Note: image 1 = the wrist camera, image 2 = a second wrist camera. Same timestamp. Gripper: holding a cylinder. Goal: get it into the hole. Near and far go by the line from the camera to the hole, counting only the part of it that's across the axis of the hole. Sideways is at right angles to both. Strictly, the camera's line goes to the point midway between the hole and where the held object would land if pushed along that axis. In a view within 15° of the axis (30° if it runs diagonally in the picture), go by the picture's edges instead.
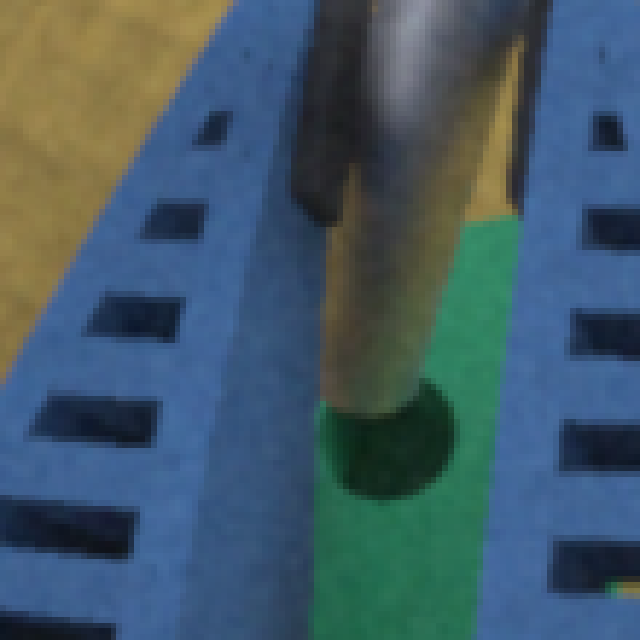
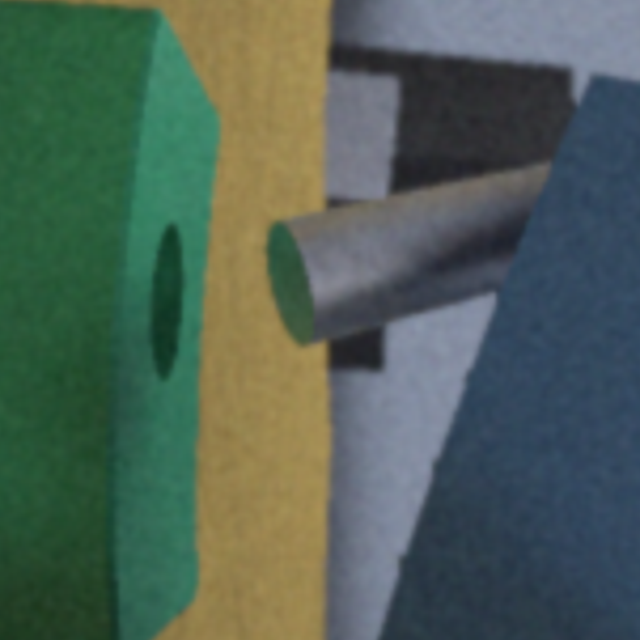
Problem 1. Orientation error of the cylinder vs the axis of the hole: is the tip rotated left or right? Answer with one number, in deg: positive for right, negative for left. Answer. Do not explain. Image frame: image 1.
-27.9
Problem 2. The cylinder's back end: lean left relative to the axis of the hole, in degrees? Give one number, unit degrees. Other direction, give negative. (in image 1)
-27.9
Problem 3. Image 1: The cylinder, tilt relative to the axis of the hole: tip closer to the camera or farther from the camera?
Closer
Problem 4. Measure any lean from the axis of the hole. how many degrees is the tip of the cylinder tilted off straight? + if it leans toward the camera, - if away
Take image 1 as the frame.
+12.1°
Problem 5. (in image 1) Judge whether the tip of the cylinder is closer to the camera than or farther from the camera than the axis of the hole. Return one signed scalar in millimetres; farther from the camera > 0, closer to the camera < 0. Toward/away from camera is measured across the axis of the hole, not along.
+1.9
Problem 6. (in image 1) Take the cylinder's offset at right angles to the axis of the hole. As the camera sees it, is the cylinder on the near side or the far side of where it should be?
the far side
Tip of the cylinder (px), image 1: (358, 369)
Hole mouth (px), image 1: (386, 433)
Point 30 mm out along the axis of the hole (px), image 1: (303, 276)
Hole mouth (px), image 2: (167, 301)
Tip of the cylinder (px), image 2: (289, 284)
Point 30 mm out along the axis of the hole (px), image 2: (549, 326)
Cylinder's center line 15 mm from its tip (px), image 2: (455, 243)
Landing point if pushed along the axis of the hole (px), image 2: (169, 275)
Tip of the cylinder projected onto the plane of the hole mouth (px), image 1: (381, 412)
